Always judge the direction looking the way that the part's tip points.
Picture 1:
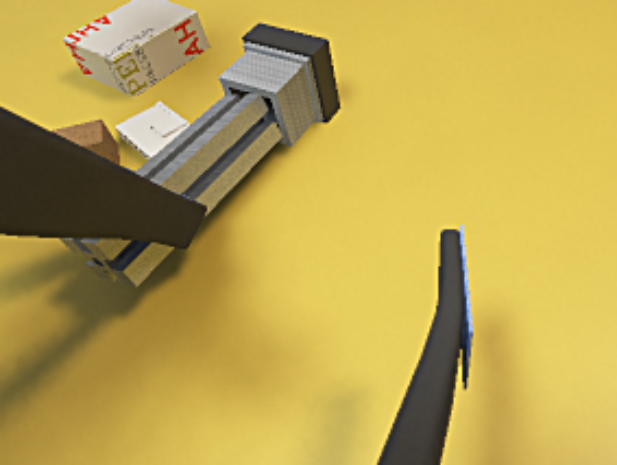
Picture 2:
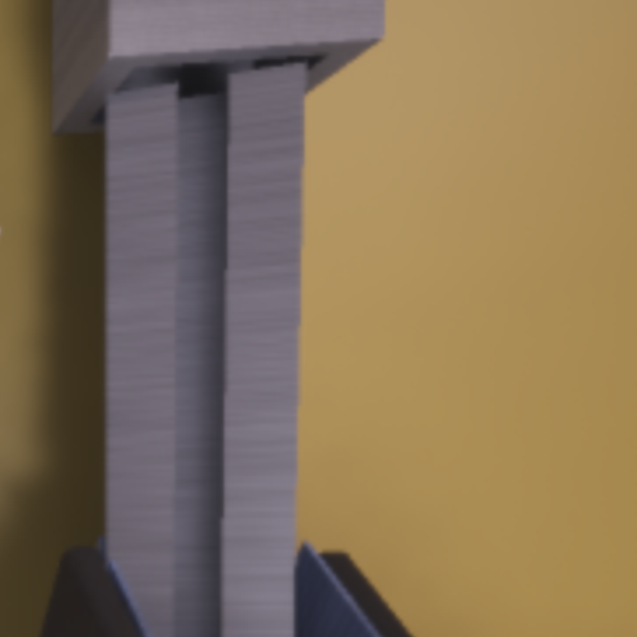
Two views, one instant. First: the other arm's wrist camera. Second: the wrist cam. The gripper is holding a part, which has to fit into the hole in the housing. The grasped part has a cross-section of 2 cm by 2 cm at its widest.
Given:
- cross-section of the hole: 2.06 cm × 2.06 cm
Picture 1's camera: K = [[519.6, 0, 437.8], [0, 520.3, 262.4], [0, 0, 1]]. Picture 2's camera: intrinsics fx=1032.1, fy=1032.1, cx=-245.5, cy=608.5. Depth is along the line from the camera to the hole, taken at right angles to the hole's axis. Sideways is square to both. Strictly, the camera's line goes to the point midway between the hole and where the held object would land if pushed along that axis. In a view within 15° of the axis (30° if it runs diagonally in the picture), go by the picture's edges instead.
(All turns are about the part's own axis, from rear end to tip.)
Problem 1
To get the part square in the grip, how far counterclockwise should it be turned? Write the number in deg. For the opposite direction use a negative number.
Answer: -22
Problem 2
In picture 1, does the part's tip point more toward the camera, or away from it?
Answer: Away
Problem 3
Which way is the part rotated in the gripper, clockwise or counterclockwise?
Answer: Counterclockwise
